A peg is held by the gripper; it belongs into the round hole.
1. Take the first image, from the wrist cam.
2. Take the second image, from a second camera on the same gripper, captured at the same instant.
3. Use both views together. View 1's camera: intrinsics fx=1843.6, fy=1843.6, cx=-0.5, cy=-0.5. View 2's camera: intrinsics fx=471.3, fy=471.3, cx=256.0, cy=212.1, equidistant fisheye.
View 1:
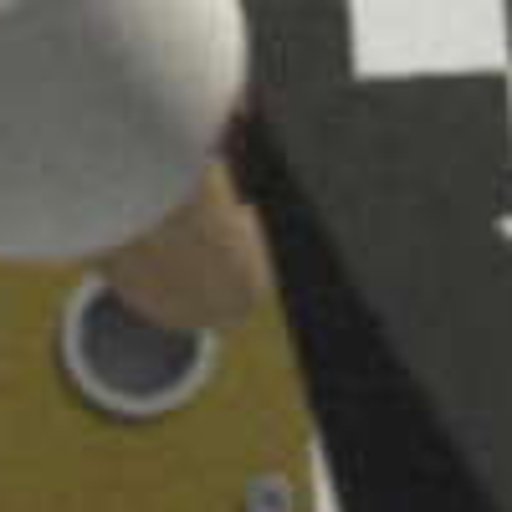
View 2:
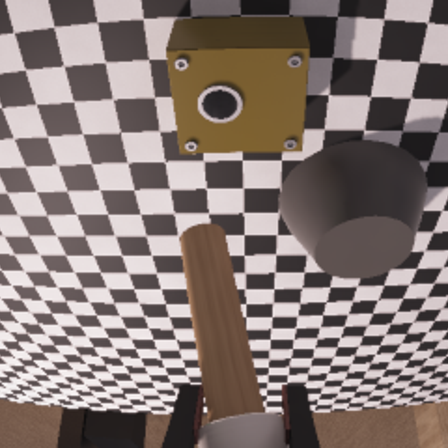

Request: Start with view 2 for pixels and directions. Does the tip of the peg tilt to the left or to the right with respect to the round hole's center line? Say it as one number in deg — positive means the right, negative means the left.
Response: -11
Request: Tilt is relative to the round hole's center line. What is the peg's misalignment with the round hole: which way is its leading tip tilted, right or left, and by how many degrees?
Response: Left, 11 degrees
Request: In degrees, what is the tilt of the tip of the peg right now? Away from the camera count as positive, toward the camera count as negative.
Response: -2°
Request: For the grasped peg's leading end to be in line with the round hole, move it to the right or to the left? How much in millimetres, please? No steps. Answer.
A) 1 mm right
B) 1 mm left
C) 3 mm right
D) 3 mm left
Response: C
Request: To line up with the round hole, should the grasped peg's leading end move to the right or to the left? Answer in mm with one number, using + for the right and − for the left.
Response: 3
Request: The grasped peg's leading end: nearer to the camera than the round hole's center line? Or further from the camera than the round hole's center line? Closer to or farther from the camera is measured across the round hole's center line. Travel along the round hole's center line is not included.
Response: Further
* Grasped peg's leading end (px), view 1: (195, 249)
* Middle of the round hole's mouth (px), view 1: (139, 335)
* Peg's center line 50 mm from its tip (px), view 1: (70, 93)
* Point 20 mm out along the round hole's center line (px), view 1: (144, 321)
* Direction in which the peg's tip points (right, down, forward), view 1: [0.24, 0.30, 0.93]
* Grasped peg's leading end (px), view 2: (202, 237)
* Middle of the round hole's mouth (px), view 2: (219, 104)
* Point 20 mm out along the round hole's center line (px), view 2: (217, 136)
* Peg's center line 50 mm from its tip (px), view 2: (234, 401)
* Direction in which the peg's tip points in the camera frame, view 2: [-0.21, -0.77, 0.61]
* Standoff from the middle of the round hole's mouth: 64 mm
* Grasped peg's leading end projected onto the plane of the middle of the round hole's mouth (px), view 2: (212, 109)
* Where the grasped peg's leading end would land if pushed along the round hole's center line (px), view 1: (163, 315)
